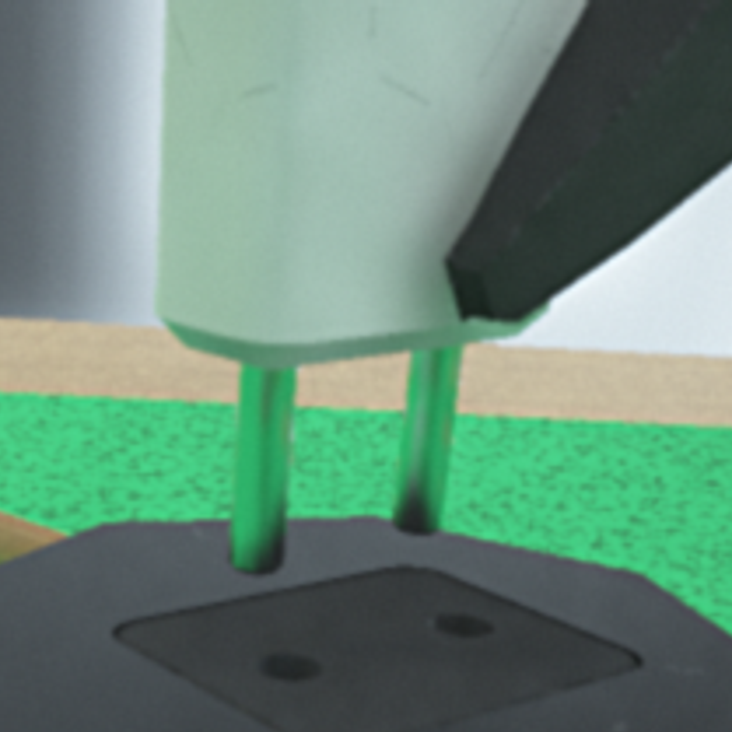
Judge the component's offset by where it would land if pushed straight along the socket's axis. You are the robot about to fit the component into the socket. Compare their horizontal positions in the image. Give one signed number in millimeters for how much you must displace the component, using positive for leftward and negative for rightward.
-4.0 mm

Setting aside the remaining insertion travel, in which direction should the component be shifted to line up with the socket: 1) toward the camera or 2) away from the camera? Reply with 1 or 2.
1

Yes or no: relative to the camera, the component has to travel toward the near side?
Yes

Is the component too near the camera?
No
